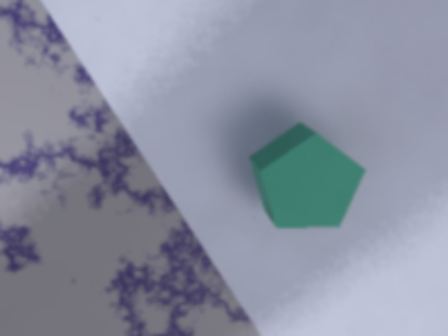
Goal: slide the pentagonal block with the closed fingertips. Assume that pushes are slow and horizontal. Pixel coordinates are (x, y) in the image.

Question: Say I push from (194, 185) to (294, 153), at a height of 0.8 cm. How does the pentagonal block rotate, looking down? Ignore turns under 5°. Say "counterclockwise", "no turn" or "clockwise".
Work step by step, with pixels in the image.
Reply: In the image, it goes mostly right.
The center of mass is at (303, 178).
The push's line passes above the center of mass.
Pushing right, above the center of mass, turns it clockwise.
Answer: clockwise
